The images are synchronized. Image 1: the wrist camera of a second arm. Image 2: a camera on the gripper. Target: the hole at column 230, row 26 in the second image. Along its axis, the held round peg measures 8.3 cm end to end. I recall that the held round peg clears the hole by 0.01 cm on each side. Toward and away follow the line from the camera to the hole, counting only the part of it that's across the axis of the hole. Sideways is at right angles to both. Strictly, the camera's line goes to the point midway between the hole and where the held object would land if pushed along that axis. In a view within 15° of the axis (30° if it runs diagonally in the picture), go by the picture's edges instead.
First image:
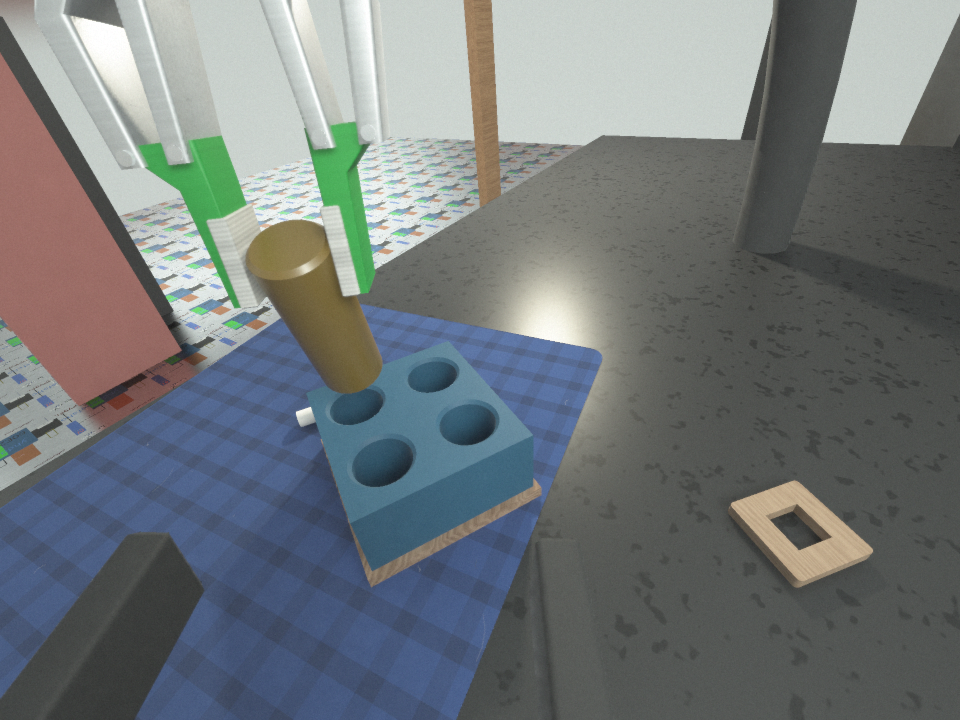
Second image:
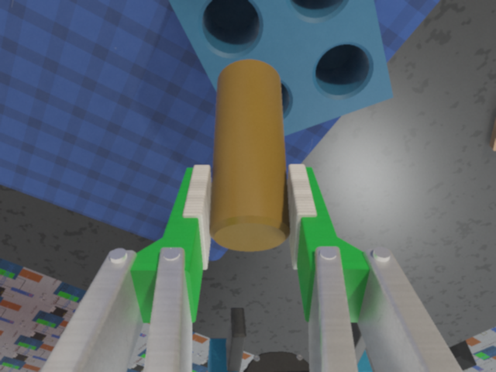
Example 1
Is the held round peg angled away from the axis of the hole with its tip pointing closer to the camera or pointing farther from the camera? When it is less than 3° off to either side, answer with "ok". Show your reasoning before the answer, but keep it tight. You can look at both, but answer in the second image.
Tip at (248, 81)
50 mm back along its center line: (249, 166)
If it were straight, that would be at (249, 136)
The difference has a component of 33.1 px farther from the camera
At about 2.01 px/mm, that's 33.1 / 2.01 = 16.5 mm
Its tail end leans asin(16.5 / 50) = 19° that way, so its tip points closer to the camera
Answer: closer

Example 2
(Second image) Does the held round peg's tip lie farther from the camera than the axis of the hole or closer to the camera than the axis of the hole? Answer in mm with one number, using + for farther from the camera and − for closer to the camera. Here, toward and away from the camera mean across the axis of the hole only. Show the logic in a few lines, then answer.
The second image: tip at (248, 81), hole at (230, 26)
The first image: tip at (353, 369), hole at (355, 403)
Let g be the gap along the axis, d the offset away from the second image's camera, and s the offset to the right in the second image
s ≈ 10.7 mm
In the second image it looks 23.8 mm out along the axis: 0.3 g + 0.95 d - 0.08 s = 23.8
In the first image it looks 17.2 mm out along the axis: 0.77 g - 0.58 d - 0.24 s = 17.2
Solving: g = 36.5 mm, d = 14.4 mm
Answer: 14.4

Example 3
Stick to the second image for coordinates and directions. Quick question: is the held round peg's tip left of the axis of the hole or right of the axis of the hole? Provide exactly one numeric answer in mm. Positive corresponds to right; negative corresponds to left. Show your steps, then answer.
Tip at (248, 81), hole at (230, 26)
Gap along the axis ≈ 36.4 mm
Pushed straight in, it lands at (248, 53)
Its miss has a component of 19.4 px right
Scale that way ≈ 1.81 px/mm
Offset = 19.4 / 1.81 = 10.7 mm
Answer: 10.7
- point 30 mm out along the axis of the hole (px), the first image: (342, 363)
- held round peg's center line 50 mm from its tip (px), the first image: (319, 305)
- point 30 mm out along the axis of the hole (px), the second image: (228, 46)
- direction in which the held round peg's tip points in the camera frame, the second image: [0.00, -0.86, 0.51]
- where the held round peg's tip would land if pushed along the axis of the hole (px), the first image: (369, 419)
